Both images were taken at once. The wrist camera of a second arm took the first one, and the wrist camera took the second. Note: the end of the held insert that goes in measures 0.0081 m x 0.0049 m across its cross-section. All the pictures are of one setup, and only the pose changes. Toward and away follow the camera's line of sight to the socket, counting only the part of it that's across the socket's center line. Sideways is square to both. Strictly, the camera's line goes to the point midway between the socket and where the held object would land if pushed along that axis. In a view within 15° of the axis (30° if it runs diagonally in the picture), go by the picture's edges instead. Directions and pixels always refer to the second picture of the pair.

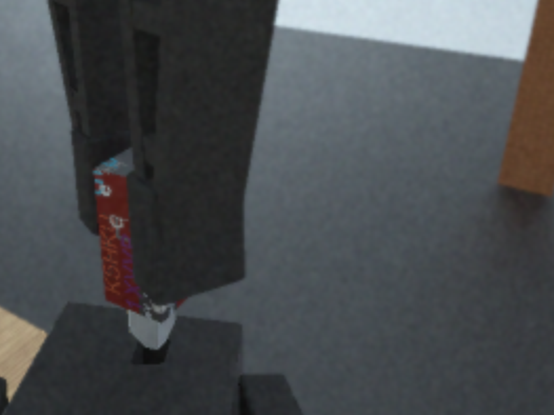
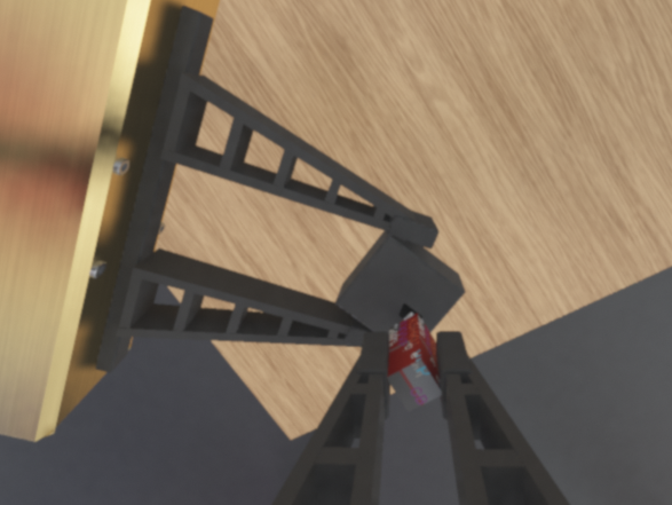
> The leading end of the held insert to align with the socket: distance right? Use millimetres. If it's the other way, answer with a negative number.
-0.9
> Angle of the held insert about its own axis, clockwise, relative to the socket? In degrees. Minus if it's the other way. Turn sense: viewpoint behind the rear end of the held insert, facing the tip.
21
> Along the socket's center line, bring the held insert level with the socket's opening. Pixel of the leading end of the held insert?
[412, 318]

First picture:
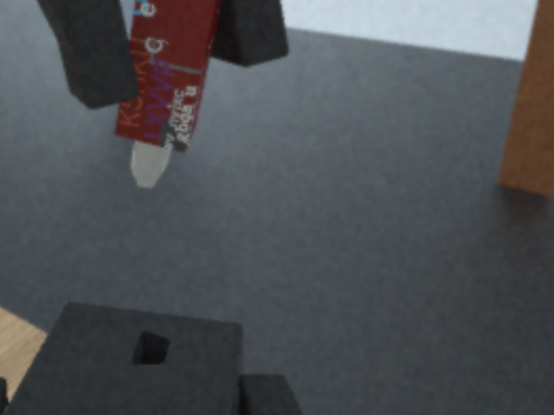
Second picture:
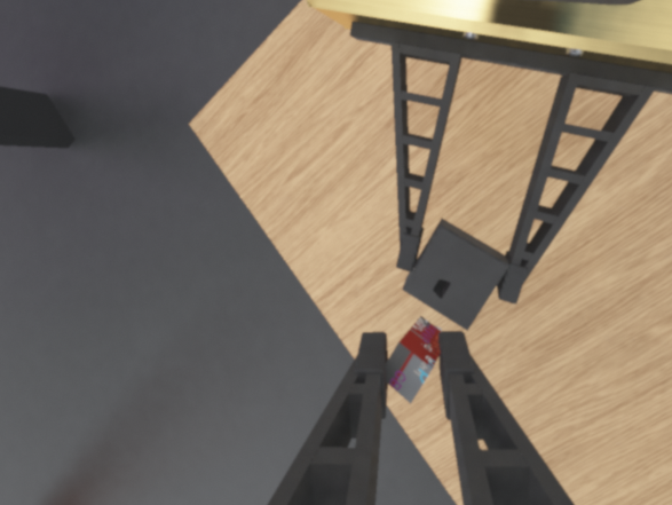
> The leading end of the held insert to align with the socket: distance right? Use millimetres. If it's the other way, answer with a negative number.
2.0
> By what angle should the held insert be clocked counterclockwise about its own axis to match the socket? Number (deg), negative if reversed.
0
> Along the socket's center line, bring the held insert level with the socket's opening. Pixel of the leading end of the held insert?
[435, 298]

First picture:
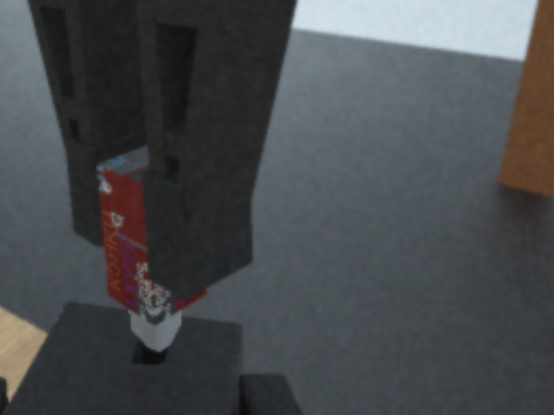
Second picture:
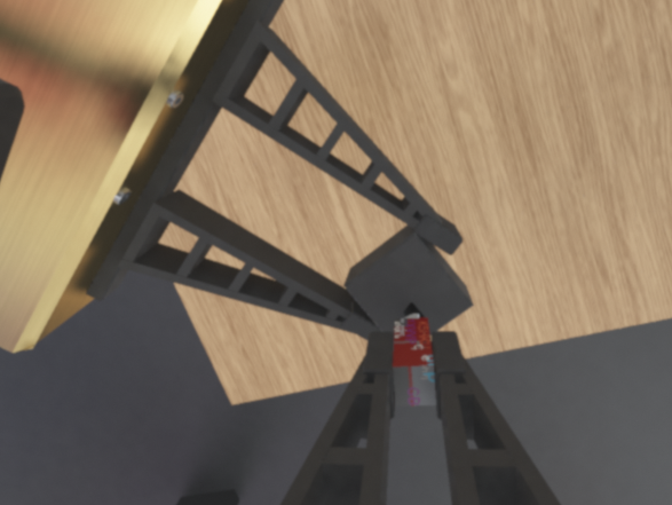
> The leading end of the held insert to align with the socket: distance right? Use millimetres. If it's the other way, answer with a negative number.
0.7
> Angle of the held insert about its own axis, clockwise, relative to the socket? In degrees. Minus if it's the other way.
34
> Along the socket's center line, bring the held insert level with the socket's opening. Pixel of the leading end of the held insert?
[411, 318]

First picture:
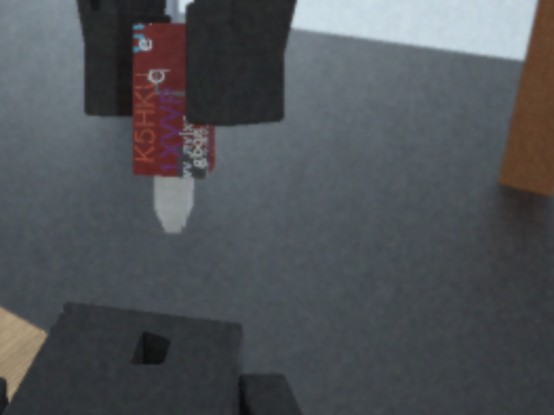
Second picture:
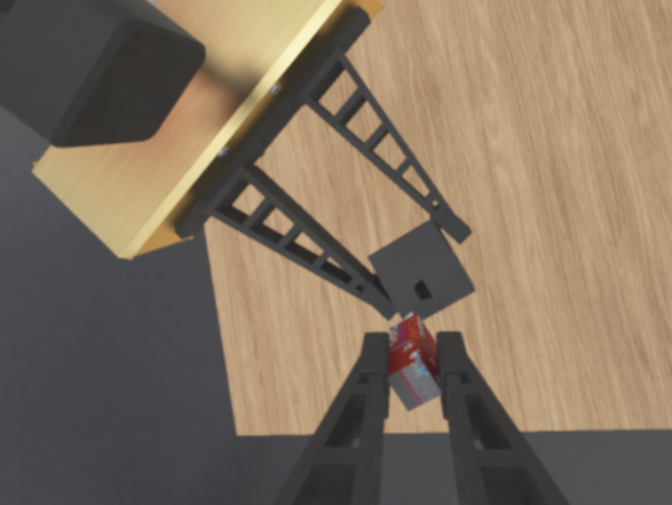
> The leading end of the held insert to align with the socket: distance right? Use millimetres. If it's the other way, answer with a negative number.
0.0
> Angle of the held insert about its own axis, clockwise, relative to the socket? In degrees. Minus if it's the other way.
0
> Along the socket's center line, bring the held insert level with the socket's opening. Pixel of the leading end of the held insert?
[417, 303]

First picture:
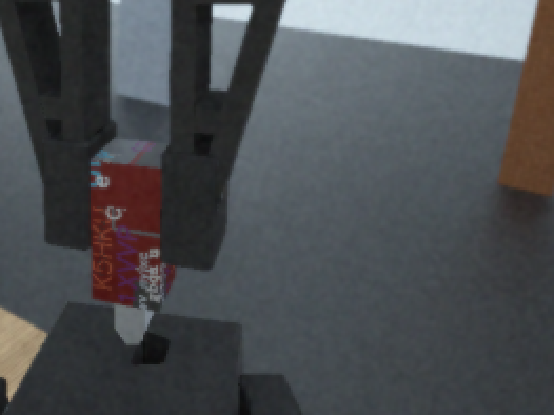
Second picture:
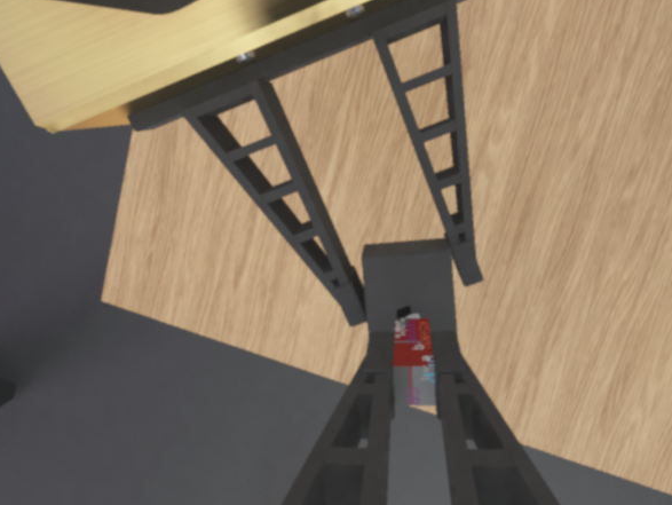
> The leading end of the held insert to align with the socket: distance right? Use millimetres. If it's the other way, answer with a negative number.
-2.7
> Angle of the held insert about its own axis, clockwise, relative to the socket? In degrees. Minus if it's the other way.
2
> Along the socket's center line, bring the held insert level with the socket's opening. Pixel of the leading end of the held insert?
[411, 316]

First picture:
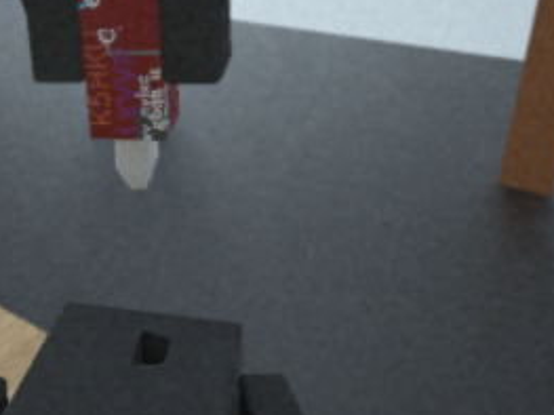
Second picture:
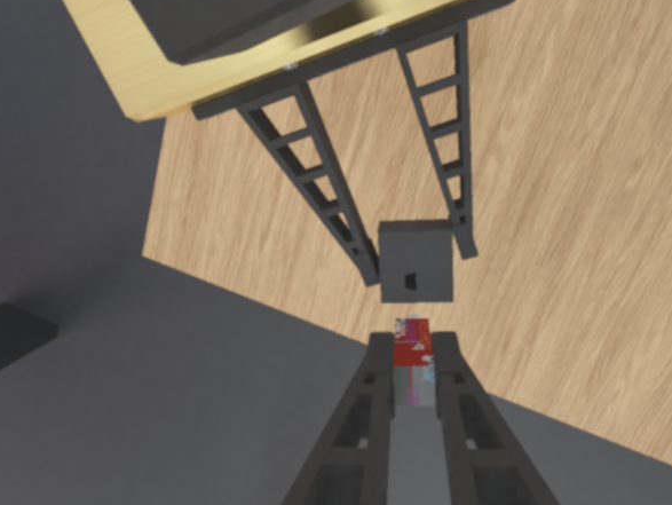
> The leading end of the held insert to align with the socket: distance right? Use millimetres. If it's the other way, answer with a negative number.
0.0
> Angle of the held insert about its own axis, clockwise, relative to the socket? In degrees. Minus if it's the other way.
0
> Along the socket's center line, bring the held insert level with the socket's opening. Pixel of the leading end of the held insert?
[410, 281]
